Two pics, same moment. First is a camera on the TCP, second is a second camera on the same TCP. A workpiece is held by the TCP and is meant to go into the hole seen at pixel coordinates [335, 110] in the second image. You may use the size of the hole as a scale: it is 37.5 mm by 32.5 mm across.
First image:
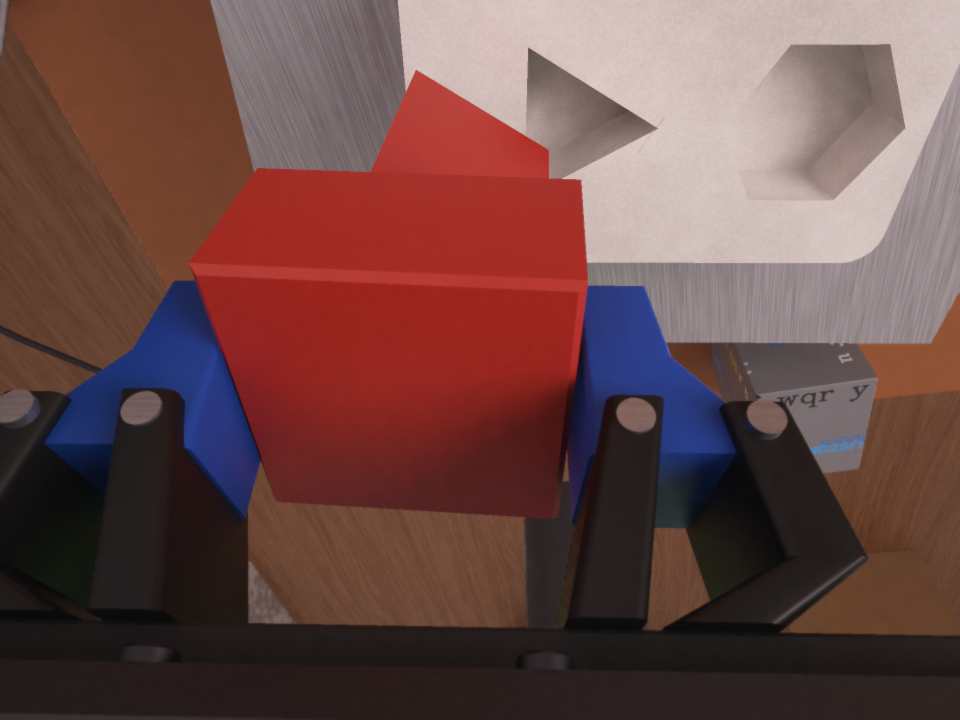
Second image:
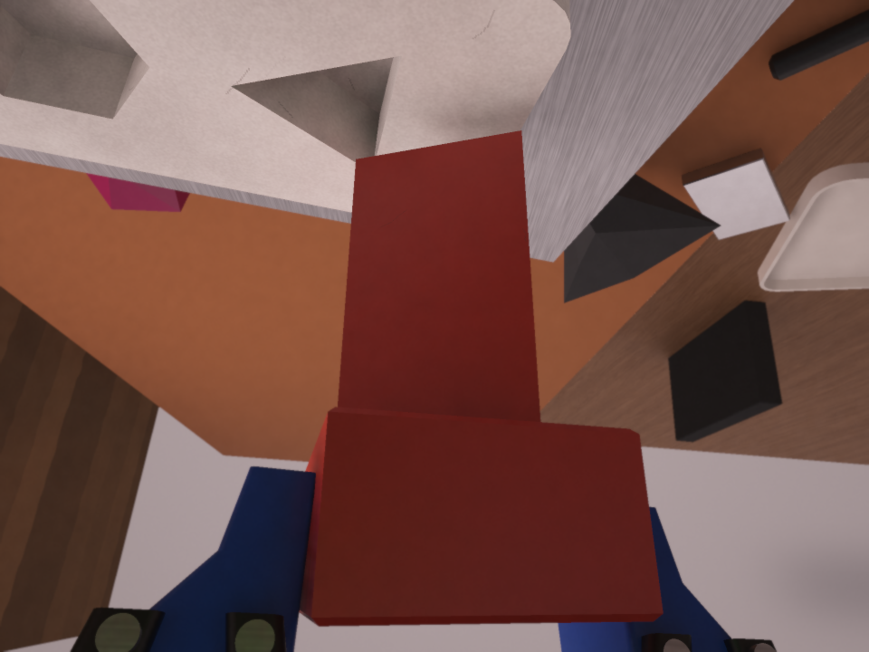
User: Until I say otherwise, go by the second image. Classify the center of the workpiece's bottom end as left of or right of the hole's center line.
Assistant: Right
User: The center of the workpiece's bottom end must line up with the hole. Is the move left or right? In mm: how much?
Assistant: Left, 26 mm
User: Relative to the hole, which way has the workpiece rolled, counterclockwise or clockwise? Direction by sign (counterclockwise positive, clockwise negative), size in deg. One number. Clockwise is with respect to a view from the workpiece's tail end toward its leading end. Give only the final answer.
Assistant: -0.6
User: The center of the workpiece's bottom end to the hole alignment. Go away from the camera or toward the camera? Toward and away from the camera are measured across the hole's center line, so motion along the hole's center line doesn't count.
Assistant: Toward
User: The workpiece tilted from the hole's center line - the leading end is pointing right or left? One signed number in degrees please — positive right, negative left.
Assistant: -3.2
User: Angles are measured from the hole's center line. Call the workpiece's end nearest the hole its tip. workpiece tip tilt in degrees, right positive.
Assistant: -3.2
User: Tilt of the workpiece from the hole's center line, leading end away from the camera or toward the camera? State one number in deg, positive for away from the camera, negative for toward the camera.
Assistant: 1.0
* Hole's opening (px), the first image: [569, 128]
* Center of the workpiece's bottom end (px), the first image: [463, 147]
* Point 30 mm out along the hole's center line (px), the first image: [580, 183]
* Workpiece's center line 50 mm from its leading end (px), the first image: [435, 268]
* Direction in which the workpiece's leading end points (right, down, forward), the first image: [0.07, -0.67, 0.74]
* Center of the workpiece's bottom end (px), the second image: [447, 175]
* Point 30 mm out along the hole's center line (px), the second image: [315, 229]
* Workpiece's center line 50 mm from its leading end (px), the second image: [448, 398]
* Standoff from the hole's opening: 11 mm
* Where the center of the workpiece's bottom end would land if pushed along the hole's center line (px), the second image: [450, 136]
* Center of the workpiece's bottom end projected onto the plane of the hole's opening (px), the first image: [465, 129]
